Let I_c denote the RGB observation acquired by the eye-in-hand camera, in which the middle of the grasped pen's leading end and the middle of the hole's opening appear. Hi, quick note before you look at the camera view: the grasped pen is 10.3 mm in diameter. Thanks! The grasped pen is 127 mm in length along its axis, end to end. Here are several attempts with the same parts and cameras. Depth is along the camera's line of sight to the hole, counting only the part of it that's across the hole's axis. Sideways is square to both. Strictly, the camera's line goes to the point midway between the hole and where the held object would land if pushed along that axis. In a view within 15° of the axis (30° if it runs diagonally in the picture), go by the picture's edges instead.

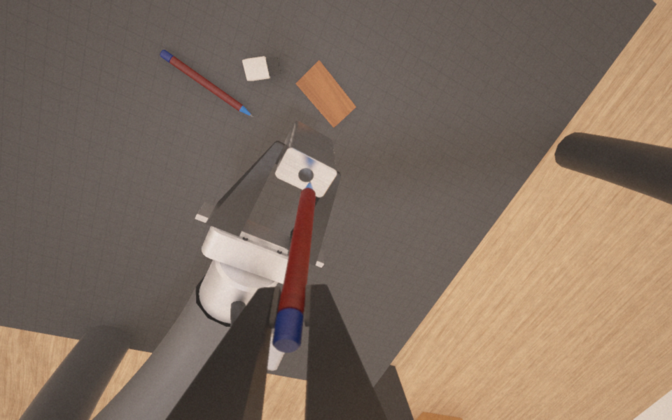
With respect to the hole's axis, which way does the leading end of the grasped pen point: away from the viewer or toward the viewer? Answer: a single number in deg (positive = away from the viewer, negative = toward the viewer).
-0.4
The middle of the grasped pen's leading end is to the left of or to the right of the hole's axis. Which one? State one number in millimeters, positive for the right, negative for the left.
3
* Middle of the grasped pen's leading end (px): [310, 181]
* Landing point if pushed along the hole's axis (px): [310, 175]

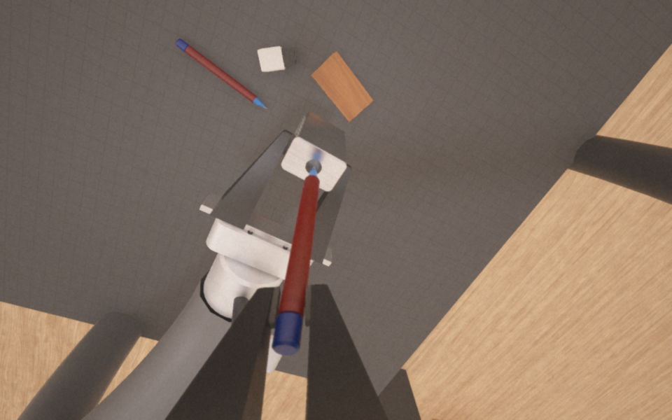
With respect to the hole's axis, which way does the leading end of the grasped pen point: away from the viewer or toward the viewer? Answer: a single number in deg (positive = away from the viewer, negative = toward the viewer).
-6.7
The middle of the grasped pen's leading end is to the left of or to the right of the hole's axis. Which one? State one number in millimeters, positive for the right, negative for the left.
1
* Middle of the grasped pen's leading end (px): [314, 166]
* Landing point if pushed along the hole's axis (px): [314, 165]

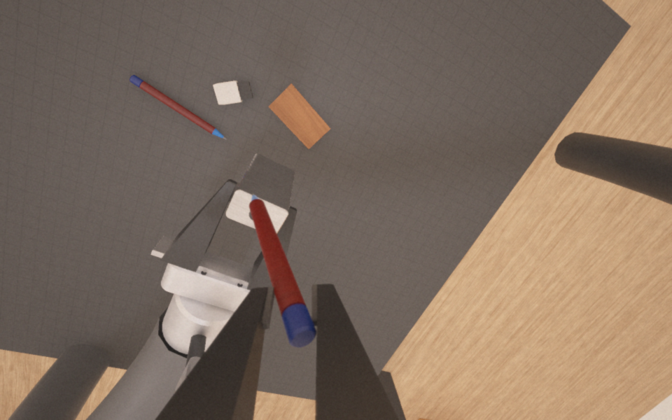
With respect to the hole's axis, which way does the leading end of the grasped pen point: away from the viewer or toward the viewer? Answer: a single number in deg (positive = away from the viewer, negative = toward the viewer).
11.2
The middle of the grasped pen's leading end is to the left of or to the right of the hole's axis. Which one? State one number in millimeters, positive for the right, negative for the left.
-8
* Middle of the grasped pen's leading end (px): [252, 194]
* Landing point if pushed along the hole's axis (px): [253, 193]

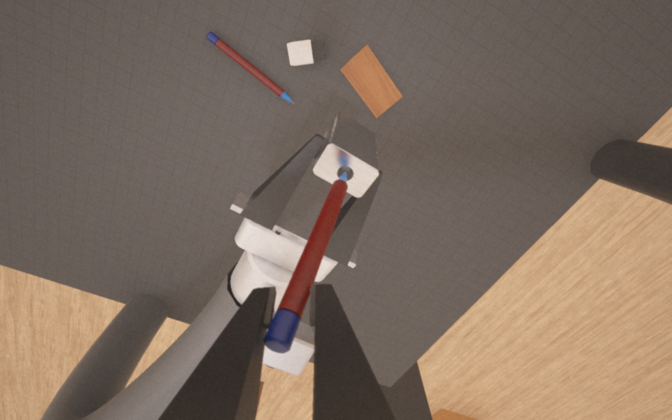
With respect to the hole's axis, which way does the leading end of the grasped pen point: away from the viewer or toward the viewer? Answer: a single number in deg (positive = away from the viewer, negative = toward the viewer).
-3.2
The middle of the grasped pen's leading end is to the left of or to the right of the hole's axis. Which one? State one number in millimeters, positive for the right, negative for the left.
0
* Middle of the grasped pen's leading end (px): [345, 172]
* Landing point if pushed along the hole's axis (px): [345, 171]

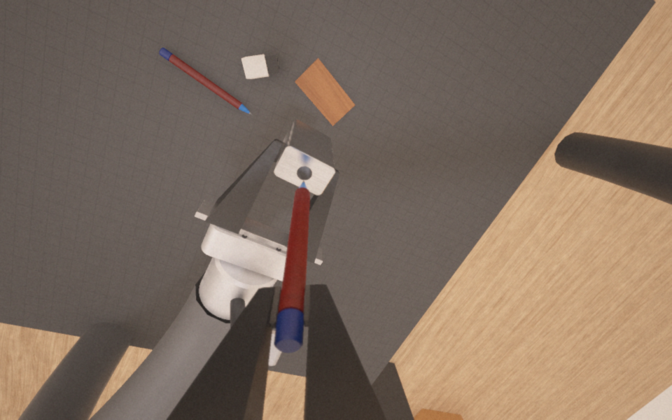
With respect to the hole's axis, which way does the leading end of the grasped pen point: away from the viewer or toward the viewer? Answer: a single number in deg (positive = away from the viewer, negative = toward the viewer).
0.0
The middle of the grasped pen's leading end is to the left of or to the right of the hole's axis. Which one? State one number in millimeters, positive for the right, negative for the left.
0
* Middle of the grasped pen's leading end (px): [303, 181]
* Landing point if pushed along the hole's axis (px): [304, 173]

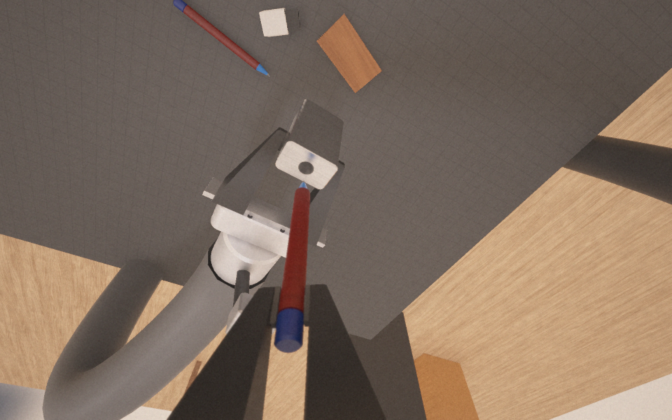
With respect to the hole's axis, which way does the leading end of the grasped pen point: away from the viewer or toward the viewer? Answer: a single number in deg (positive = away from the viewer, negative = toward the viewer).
12.7
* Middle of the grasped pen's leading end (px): [303, 181]
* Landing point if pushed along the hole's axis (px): [306, 172]

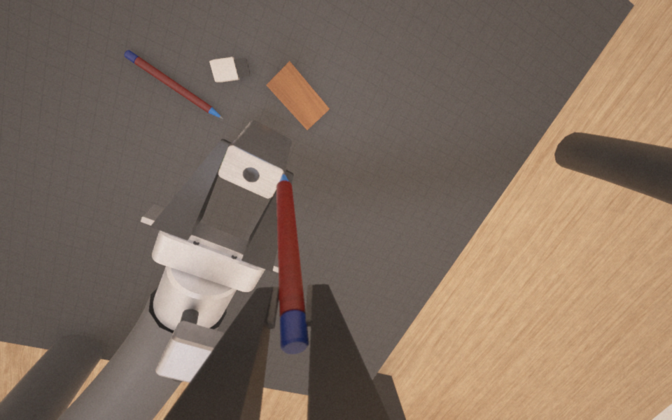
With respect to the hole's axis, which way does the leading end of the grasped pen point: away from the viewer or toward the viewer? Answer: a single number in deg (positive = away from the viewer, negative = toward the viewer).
-2.3
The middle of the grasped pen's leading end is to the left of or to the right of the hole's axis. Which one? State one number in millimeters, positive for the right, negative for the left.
20
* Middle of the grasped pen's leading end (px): [283, 173]
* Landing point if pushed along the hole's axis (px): [283, 171]

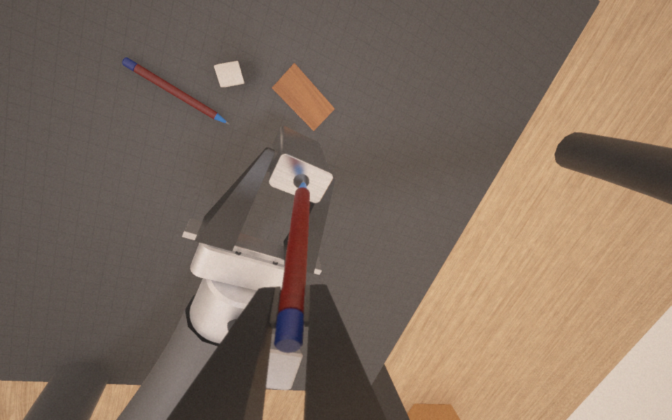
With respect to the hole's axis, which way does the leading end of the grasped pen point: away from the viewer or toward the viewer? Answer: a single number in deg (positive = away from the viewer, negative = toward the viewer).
-0.4
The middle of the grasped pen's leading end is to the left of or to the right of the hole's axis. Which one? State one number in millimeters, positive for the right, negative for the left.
2
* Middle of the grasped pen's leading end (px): [303, 181]
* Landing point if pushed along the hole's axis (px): [303, 180]
